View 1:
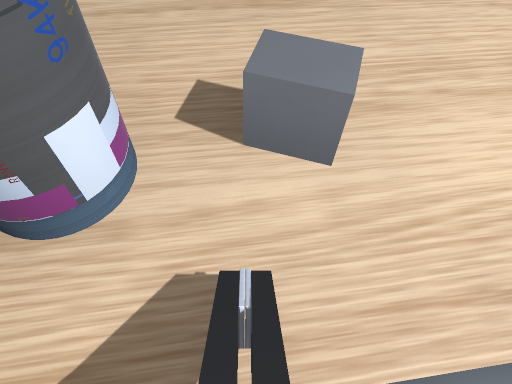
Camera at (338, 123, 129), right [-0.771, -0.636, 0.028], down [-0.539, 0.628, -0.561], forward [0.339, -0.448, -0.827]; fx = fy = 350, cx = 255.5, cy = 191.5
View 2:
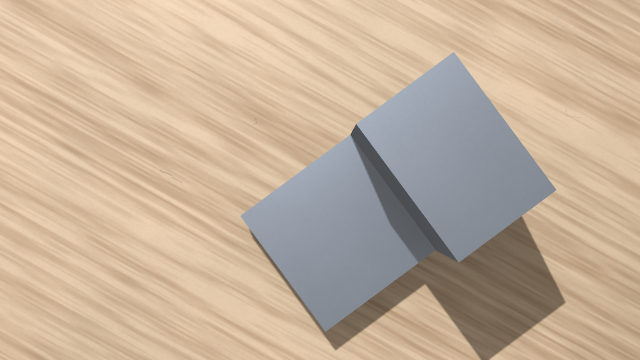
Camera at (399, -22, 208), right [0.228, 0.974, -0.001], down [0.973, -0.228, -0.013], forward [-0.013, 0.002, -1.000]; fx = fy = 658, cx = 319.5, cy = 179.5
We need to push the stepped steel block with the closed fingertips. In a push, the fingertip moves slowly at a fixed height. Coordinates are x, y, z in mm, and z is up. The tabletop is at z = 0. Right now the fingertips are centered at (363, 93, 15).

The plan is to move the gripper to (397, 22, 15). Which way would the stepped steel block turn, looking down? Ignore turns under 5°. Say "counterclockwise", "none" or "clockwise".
none

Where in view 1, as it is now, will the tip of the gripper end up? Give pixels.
(289, 122)

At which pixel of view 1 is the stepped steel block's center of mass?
(301, 95)

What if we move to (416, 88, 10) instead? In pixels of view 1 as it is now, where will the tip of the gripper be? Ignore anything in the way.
(153, 199)
